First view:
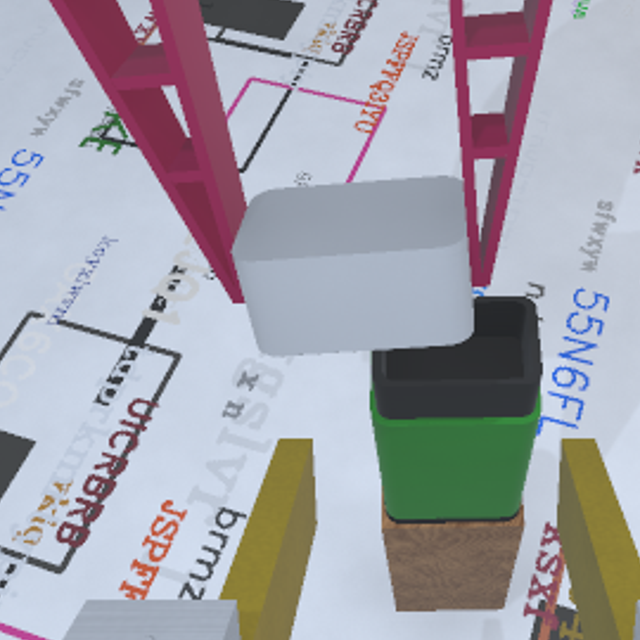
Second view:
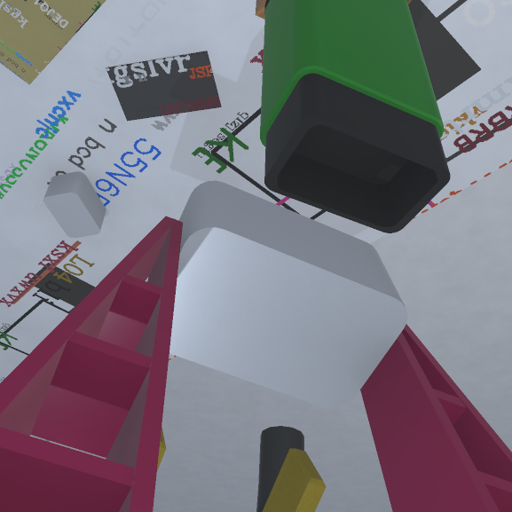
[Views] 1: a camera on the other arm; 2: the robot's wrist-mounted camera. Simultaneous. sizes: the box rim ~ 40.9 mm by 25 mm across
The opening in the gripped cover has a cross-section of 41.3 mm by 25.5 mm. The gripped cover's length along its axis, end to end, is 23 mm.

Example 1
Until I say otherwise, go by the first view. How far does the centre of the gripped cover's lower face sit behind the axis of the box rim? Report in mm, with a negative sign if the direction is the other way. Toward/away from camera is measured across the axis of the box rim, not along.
-8.6

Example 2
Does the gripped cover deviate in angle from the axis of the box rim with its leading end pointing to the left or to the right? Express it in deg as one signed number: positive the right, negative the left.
4

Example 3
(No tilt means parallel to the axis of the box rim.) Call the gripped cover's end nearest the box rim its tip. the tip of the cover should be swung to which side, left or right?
left

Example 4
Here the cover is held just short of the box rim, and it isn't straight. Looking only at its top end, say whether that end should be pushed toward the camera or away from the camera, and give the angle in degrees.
Toward the camera, 21°

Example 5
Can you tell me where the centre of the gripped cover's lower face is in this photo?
[368, 309]

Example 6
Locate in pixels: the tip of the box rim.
[456, 339]

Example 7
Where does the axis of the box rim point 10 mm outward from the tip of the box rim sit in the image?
[456, 317]

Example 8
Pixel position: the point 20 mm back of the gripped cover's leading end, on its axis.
[354, 227]

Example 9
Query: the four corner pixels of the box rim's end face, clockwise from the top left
[373, 298], [535, 295], [544, 383], [370, 386]

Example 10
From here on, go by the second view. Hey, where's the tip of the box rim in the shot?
[355, 180]

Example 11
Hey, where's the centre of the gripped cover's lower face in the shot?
[267, 266]

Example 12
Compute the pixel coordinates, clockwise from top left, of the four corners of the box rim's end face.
[307, 111], [457, 173], [395, 236], [259, 186]

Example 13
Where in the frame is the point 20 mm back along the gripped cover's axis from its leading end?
[275, 317]

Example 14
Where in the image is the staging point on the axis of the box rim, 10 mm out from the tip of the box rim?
[359, 208]

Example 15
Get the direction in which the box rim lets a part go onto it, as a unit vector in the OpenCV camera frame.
[0.07, -0.75, 0.65]

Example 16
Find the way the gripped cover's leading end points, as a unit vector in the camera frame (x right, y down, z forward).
[0.00, -0.47, 0.88]

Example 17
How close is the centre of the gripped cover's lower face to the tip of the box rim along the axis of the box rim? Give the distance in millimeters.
28.3 mm

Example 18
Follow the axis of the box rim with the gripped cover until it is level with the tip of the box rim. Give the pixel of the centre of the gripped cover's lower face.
[269, 179]

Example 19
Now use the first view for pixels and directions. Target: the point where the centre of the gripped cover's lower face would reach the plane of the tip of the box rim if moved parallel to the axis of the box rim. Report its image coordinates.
[377, 374]
